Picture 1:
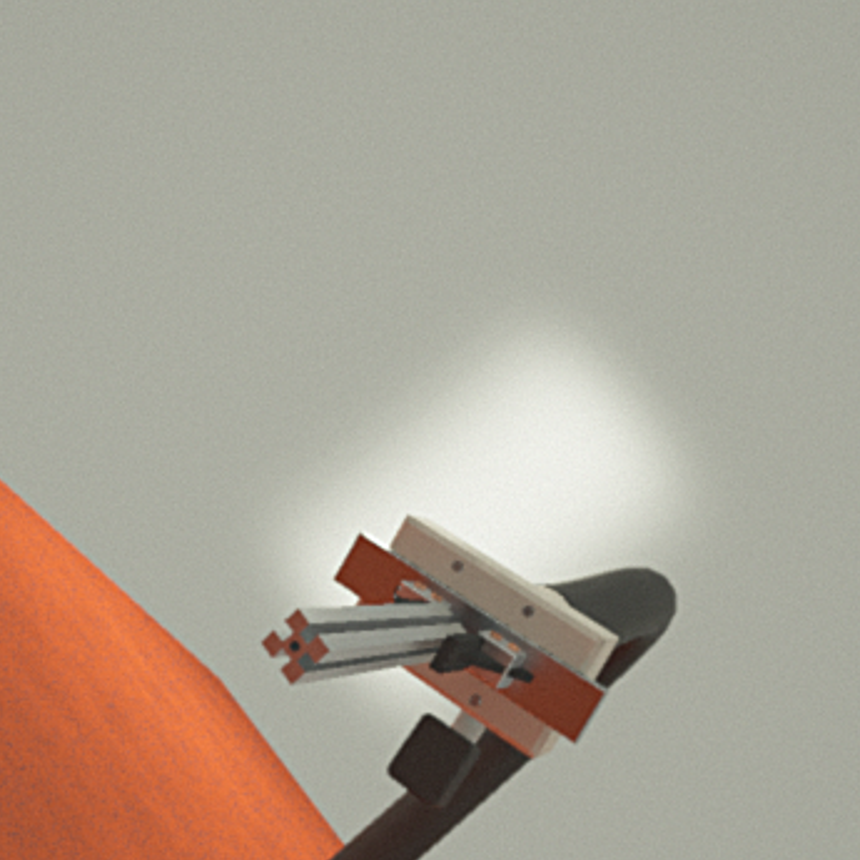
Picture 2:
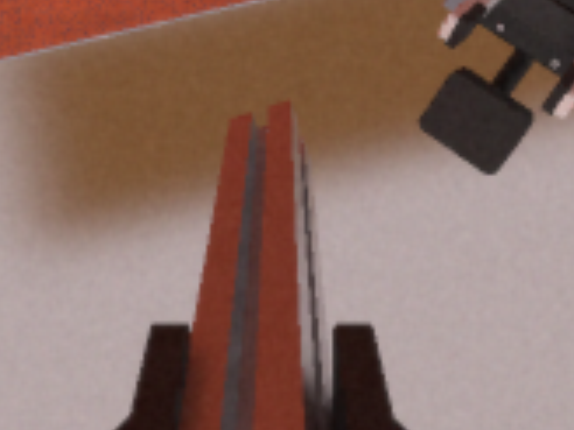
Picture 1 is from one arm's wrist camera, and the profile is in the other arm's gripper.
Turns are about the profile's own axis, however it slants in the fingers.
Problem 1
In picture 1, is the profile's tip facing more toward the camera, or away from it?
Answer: Toward
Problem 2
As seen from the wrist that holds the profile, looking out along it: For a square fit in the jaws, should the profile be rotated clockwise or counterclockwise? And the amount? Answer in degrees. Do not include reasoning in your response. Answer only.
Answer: 19 degrees clockwise
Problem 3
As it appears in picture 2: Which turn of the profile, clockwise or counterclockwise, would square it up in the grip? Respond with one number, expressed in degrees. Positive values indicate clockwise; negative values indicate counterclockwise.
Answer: +19
